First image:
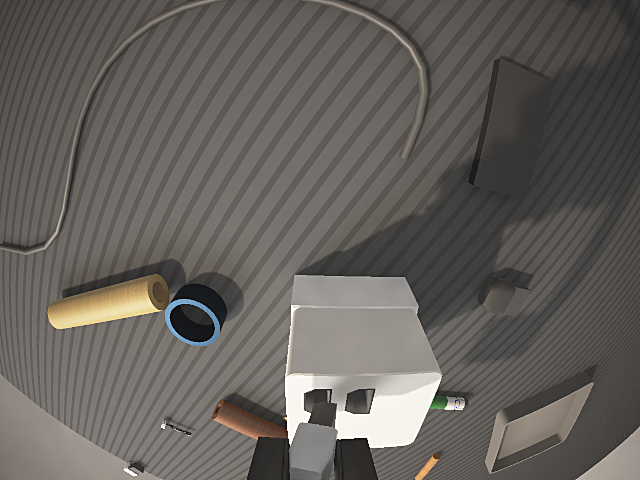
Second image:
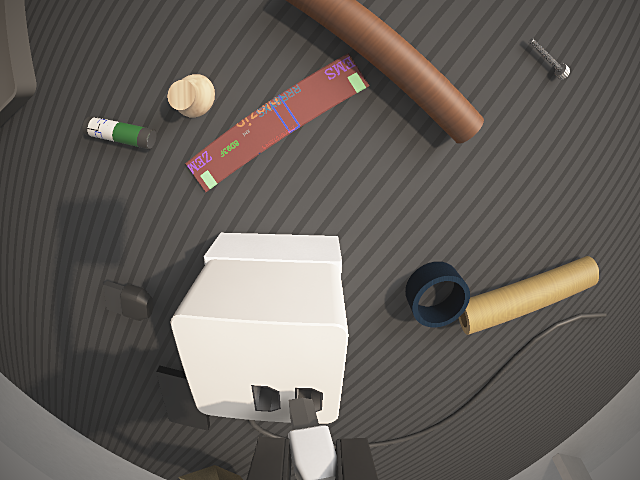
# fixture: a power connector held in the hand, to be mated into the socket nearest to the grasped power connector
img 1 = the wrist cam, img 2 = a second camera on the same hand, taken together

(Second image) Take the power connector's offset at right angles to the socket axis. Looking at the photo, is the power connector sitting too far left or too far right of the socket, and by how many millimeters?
Too far left, 3.0 mm

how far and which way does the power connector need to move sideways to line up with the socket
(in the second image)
3.0 mm right

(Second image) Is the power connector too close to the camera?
Yes.

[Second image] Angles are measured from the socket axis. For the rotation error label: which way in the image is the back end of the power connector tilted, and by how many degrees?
Right, 13°

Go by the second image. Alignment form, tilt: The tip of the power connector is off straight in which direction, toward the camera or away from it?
The tip is off straight by 7° toward the camera.

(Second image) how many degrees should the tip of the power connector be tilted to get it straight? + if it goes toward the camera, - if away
-7°
